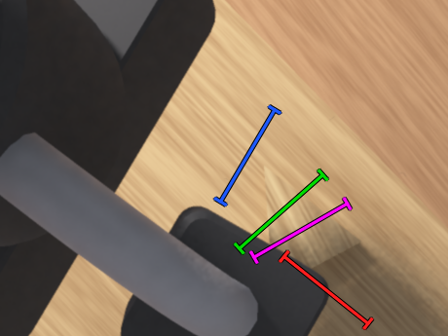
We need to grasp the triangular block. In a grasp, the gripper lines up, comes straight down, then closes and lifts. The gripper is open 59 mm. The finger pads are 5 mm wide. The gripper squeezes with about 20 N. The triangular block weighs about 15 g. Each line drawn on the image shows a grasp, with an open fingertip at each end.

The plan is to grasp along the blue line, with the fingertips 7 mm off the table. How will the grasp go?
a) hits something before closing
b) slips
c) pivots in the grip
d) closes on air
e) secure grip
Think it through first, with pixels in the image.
Open fingertips: (220, 201) and (274, 109)
Way in: clear.
Between the pads: nothing. They close 9 mm to the side of it.
Answer: d
